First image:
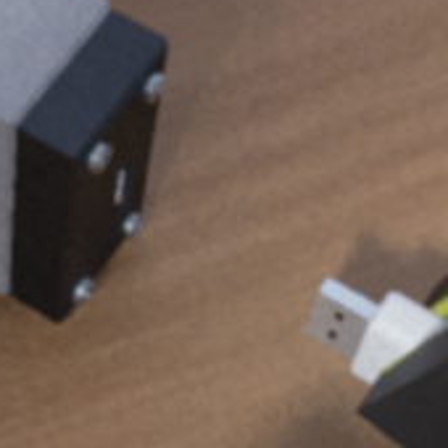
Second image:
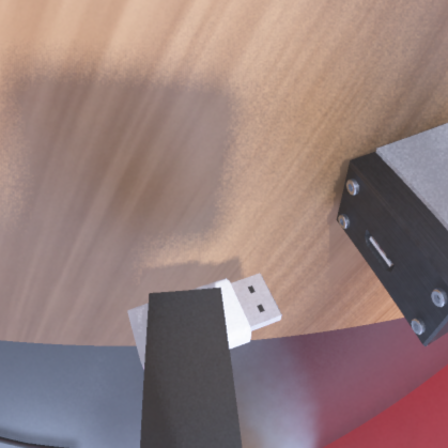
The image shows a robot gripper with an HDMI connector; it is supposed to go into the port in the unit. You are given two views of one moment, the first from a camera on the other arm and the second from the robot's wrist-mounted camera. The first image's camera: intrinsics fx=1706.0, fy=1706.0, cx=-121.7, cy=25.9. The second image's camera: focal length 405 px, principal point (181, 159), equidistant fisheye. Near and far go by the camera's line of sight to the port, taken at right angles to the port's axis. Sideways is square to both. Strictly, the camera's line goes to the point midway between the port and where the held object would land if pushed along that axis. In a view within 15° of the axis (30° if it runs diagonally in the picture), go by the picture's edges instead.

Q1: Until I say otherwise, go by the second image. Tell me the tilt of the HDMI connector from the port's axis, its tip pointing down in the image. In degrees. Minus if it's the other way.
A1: 0
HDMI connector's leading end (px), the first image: (317, 300)
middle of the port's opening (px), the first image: (124, 187)
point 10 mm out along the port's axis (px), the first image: (177, 217)
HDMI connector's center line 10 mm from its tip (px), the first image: (376, 334)
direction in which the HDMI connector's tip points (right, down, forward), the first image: [-0.81, -0.46, 0.38]
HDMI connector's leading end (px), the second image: (270, 297)
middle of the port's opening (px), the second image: (378, 252)
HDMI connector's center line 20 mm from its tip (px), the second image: (199, 322)
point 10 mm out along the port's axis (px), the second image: (350, 265)
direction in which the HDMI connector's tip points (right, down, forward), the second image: [0.95, -0.27, 0.14]
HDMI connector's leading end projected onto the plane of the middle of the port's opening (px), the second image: (378, 251)
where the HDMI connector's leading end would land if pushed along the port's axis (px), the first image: (123, 188)
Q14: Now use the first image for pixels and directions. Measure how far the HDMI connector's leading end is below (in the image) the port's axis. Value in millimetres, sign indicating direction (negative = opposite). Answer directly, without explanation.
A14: 0.3
